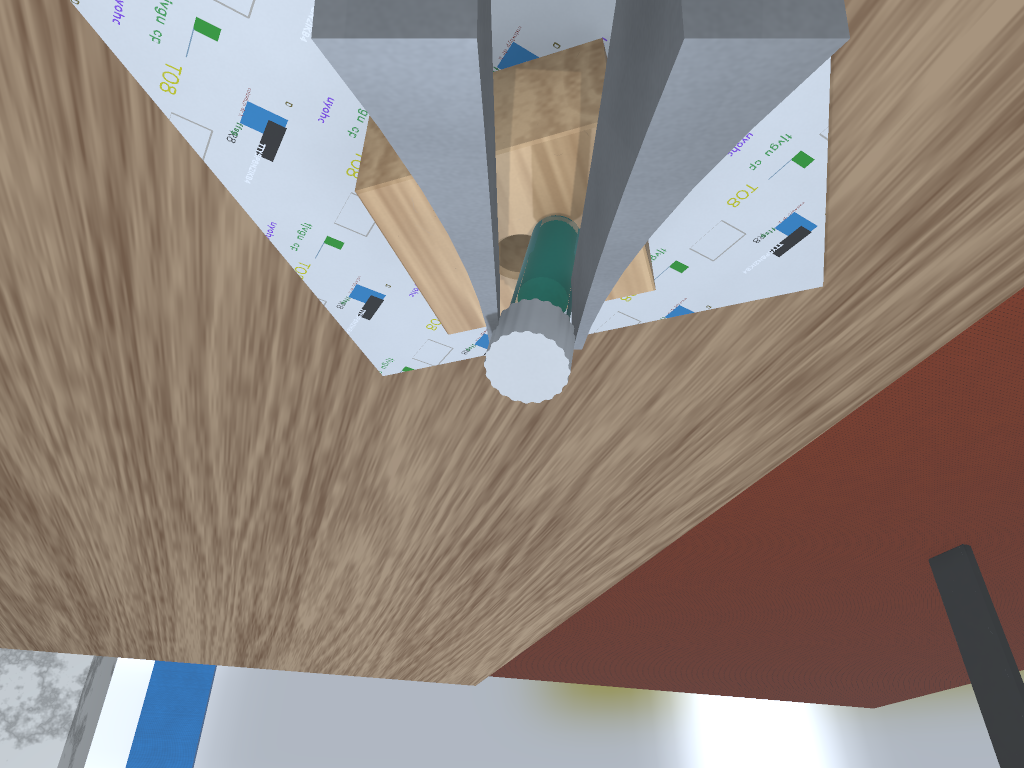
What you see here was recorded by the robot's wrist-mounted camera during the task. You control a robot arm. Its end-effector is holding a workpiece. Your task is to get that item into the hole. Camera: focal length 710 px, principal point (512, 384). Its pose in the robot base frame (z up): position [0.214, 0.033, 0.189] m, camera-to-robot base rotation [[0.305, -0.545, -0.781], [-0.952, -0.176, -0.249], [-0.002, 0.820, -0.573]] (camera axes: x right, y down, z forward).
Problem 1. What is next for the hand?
Tilt the workpiece's tail end 7° right and 20° away from the camera, pivoting on its tip. Move the workpiece 10.5 mm left and 11.0 mm away from the camera. Then push it straight in.
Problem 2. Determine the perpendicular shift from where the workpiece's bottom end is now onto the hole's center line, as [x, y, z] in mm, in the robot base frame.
[-14.0, 6.0, 0.0]
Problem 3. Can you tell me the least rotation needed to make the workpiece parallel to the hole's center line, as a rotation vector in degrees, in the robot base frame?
[14, -16, 0]
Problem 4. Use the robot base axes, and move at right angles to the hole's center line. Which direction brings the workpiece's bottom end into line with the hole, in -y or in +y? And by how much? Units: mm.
6.0 mm +y
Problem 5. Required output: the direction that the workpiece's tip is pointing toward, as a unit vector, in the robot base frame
[-0.28, -0.24, -0.93]
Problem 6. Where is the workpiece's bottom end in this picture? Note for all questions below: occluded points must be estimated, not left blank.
(557, 238)
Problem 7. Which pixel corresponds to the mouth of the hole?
(520, 257)
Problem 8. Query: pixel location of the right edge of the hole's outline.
(546, 256)
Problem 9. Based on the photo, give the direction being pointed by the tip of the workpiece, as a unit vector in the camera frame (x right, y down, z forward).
[0.15, -0.57, 0.81]
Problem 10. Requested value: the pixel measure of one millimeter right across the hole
3.4
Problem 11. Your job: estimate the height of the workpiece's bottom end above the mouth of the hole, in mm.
4.0
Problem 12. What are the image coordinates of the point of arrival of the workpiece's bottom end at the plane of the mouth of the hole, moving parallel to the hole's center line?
(556, 228)
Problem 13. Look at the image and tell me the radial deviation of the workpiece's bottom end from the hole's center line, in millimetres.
15.2
